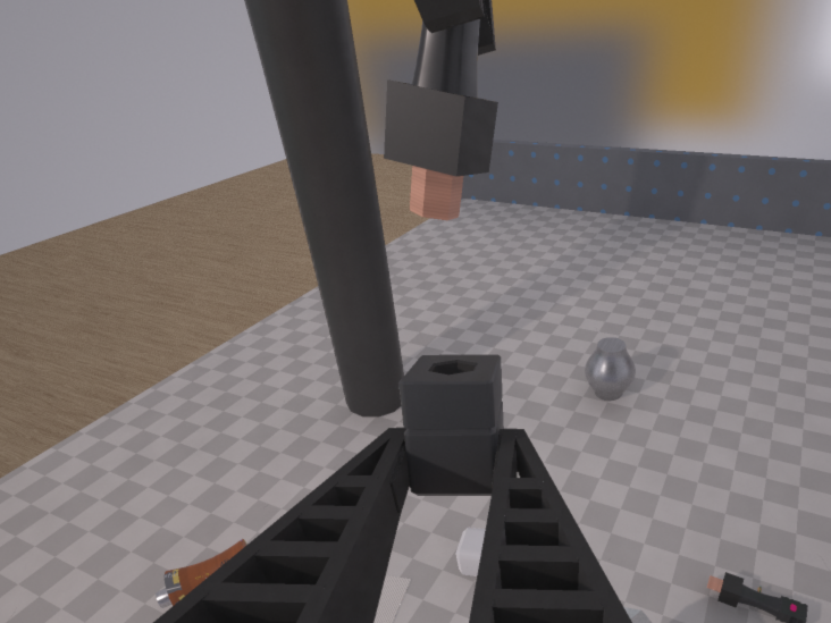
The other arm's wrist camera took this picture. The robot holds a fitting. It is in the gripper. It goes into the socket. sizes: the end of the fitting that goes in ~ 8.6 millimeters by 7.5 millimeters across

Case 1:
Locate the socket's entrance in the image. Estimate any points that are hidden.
[453, 366]
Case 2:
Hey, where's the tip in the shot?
[434, 214]
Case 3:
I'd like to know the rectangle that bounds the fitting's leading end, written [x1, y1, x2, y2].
[412, 208, 456, 220]
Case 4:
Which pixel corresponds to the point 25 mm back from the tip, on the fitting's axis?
[449, 49]
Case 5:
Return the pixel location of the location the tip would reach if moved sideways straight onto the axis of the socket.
[442, 214]
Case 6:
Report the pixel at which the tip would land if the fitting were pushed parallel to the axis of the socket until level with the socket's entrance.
[446, 367]
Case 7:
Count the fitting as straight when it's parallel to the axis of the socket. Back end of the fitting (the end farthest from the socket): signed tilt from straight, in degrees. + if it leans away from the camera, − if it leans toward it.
-11°
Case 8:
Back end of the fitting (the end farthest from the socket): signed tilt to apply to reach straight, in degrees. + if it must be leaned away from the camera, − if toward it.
11°
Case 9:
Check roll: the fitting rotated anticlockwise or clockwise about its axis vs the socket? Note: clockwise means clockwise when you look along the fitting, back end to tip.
clockwise
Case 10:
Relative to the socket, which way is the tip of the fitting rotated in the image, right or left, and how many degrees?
Left, 10 degrees
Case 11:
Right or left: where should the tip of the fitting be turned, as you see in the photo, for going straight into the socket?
right
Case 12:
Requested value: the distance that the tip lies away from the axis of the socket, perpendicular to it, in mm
1 mm
